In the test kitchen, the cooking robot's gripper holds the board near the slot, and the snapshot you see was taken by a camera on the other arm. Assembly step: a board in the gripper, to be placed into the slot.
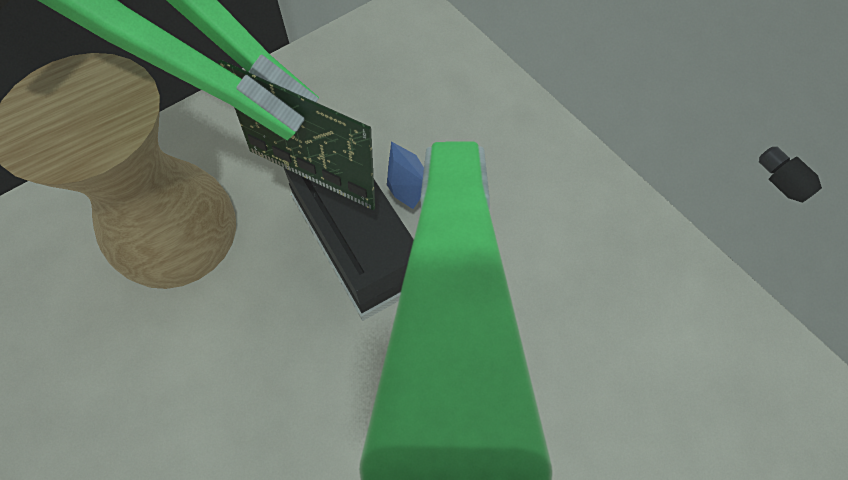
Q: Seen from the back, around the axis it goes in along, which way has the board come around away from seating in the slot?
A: Counterclockwise
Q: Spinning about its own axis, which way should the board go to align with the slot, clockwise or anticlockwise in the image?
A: It should go clockwise.
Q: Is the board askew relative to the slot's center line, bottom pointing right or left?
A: Left
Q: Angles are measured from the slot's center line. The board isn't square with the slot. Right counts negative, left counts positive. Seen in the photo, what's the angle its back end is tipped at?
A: -3°
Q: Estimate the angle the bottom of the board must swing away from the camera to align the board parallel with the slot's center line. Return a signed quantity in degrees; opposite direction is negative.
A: +1
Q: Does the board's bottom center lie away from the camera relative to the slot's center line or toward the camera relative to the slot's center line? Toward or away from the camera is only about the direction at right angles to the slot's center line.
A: Away
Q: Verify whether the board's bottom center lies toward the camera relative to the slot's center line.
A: No
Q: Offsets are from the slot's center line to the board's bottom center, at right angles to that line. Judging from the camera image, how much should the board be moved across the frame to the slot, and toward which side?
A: 2.9 mm toward the right
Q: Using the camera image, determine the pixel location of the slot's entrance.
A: (329, 218)
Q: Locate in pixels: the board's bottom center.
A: (311, 179)
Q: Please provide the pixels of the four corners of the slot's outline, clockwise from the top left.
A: (297, 170), (302, 167), (364, 272), (359, 274)
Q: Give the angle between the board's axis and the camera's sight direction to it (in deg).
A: 35 degrees
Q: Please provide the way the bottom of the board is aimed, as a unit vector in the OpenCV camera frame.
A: [-0.05, 0.48, 0.88]
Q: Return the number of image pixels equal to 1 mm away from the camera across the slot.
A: 1.6
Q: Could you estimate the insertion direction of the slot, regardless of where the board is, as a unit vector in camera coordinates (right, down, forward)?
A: [0.00, 0.45, 0.89]
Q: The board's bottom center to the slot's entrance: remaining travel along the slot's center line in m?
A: 0.0251 m
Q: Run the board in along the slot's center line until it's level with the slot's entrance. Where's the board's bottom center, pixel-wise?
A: (319, 204)
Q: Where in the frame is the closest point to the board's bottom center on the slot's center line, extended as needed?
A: (322, 194)
